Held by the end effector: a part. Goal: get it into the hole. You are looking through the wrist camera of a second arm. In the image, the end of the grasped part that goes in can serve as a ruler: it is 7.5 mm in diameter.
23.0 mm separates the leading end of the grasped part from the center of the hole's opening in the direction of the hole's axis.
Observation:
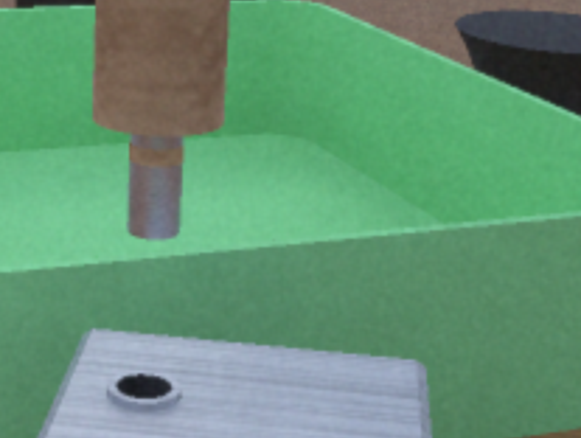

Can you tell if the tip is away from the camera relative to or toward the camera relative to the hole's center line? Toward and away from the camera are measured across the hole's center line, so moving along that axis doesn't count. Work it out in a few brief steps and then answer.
Tip at (153, 232), hole at (143, 386)
Gap along the axis ≈ 23.0 mm
Pushed straight in, it lands at (146, 381)
Its miss has a component of 5.0 px away from the camera
Scale that way ≈ 3.01 px/mm
Offset = 5.0 / 3.01 = 1.7 mm
=> away
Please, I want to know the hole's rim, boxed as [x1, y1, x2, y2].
[117, 374, 170, 398]
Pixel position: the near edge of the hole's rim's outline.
(143, 398)
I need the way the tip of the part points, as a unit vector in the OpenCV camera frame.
[-0.03, 0.97, 0.24]
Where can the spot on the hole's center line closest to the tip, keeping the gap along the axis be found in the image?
(150, 235)
